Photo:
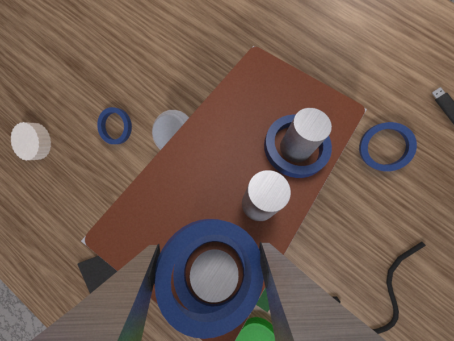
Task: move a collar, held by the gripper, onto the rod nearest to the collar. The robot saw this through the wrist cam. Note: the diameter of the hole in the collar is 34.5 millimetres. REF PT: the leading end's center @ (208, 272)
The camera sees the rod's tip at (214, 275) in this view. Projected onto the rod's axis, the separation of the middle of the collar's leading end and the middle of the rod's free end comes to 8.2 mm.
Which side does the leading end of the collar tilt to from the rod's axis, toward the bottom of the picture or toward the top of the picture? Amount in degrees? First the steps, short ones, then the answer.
Leading end at (208, 272)
10 mm back along its center line: (214, 279)
If it were straight, that would be at (208, 273)
The difference has a component of 5.9 px toward the bottom of the picture
At about 2.7 px/mm, that's 5.9 / 2.7 = 2.2 mm
Its back end leans asin(2.2 / 10) = 13° that way, so its leading end points toward the top of the picture
=> Up, 13°
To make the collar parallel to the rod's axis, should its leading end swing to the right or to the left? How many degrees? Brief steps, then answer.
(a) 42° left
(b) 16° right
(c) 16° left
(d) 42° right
Leading end at (208, 272)
10 mm back along its center line: (214, 279)
If it were straight, that would be at (208, 273)
The difference has a component of 6.8 px to the right
At about 2.48 px/mm, that's 6.8 / 2.48 = 2.7 mm
Its back end leans asin(2.7 / 10) = 16° that way, so its leading end points to the left
=> b
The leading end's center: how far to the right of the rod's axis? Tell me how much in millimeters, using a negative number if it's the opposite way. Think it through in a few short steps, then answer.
Leading end at (208, 272), rod at (214, 275)
Gap along the axis ≈ 8.2 mm
Pushed straight on, it lands at (209, 271)
Its miss has a component of 5.1 px to the left
Scale that way ≈ 2.11 px/mm
Offset = 5.1 / 2.11 = 2.4 mm
=> -2.4
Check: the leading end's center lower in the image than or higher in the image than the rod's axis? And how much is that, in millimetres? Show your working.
Leading end at (208, 272), rod at (214, 275)
Gap along the axis ≈ 8.2 mm
Pushed straight on, it lands at (209, 271)
Its miss has a component of 3.8 px toward the top of the picture
Scale that way ≈ 2.29 px/mm
Offset = 3.8 / 2.29 = 1.7 mm
=> Higher, 1.7 mm
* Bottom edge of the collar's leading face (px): (204, 328)
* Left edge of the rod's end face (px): (189, 275)
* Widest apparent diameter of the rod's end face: 53 px
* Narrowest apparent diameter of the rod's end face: 48 px
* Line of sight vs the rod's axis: 3°
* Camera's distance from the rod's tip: 12.6 cm
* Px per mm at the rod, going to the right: 2.1
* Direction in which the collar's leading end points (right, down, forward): [-0.32, 0.11, 0.94]
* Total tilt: 21°
